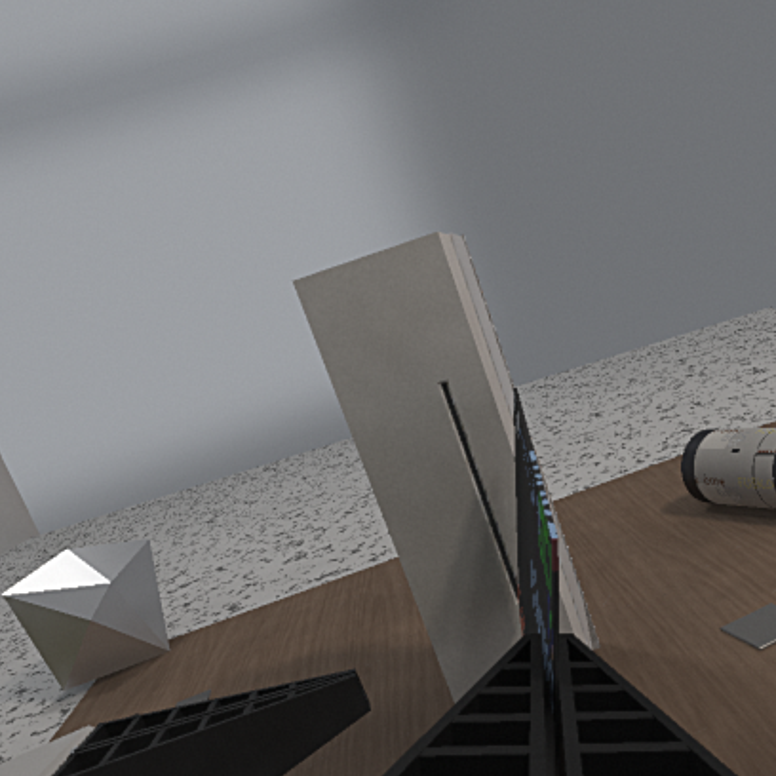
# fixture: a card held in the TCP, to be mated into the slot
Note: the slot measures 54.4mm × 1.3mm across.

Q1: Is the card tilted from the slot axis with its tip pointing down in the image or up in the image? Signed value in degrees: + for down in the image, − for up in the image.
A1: -5.4

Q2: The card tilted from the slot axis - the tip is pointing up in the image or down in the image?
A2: Up

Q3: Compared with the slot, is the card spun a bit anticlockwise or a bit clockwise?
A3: clockwise

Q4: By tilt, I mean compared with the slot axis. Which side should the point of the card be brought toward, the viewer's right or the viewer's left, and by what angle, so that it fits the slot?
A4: The viewer's right, 3.6°

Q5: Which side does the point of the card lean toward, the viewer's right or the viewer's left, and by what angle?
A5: The viewer's left, 3.6°
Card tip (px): x=518, y=504
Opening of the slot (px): x=482, y=495
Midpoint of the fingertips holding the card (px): x=548, y=658
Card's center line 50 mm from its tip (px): x=536, y=602
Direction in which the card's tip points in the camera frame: [-0.08, -0.35, 0.93]
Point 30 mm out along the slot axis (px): x=477, y=532

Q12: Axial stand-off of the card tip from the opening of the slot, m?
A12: Unclear from nearly end-on: roughly 0.000 to 0.016 m. A look from the side would settle it.
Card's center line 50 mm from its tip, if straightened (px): x=518, y=578
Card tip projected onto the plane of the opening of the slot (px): x=518, y=500
